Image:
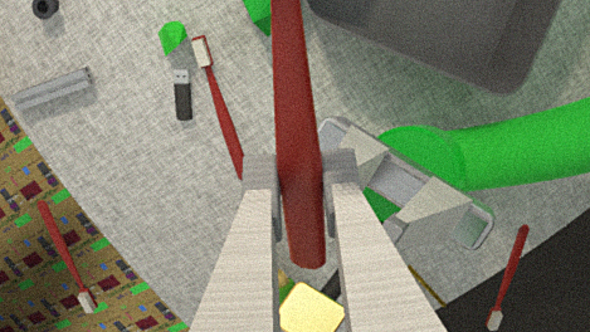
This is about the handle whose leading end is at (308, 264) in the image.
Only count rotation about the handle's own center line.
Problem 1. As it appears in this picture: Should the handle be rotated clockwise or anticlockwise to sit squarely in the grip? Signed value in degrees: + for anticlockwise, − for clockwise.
15
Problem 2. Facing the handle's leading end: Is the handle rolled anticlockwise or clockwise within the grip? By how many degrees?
15 degrees anticlockwise
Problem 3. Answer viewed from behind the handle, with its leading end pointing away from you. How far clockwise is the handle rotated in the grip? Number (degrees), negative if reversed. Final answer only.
15
